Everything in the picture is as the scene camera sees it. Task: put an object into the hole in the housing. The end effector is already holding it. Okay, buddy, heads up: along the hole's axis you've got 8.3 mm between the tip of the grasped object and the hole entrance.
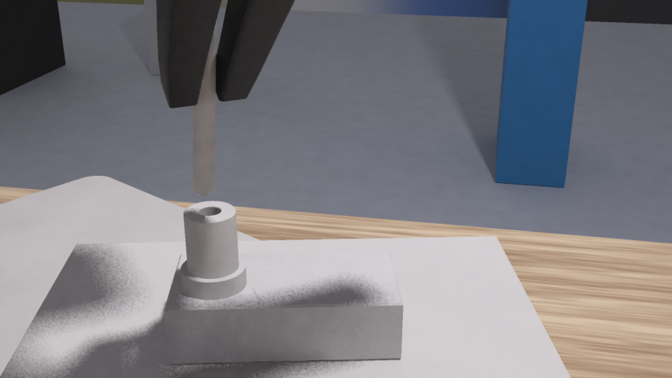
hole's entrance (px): (209, 210)
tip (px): (203, 191)
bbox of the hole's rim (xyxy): [198, 206, 221, 215]
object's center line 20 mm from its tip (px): (203, 126)
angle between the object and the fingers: 25°
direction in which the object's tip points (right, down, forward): [-0.10, 0.83, 0.55]
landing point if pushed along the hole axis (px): (205, 218)
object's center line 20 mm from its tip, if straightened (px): (198, 120)
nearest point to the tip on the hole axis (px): (207, 183)

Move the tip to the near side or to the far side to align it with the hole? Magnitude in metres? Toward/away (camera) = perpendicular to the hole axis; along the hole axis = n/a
0.005 m to the far side

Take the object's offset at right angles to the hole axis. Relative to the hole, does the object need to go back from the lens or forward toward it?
Back from the lens, 5 mm.

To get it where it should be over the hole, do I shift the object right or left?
right

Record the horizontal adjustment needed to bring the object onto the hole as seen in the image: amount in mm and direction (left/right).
1 mm right

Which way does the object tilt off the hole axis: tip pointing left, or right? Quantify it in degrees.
3° left

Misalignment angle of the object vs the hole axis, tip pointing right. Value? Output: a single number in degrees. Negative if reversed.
-3

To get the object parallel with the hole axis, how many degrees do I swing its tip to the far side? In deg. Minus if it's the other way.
-12
